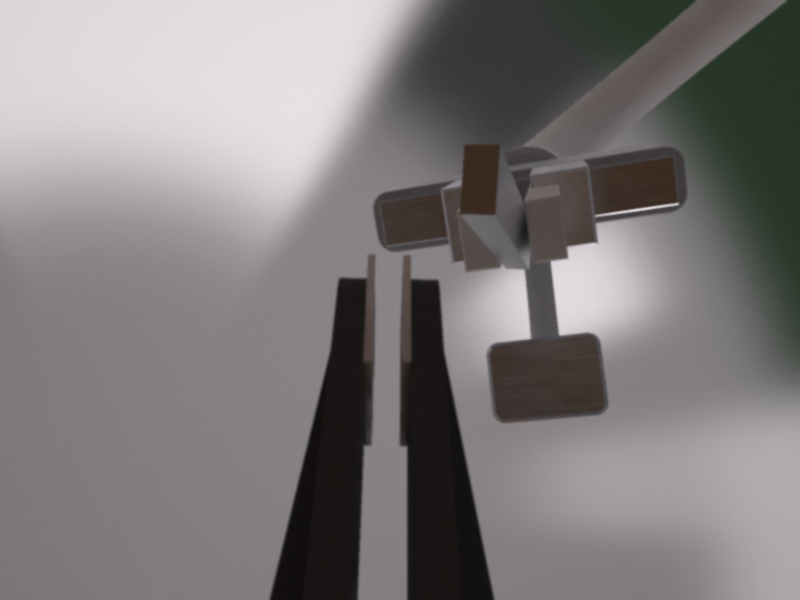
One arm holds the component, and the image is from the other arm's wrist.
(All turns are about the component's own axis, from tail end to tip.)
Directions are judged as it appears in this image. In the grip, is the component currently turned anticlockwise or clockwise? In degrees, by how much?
10° clockwise

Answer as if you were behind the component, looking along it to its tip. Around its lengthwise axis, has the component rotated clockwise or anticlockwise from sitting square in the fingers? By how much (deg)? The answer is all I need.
10° anticlockwise

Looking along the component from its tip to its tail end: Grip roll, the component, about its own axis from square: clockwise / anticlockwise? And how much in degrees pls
10° clockwise

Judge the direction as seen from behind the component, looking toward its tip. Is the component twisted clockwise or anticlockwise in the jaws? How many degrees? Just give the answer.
10° anticlockwise
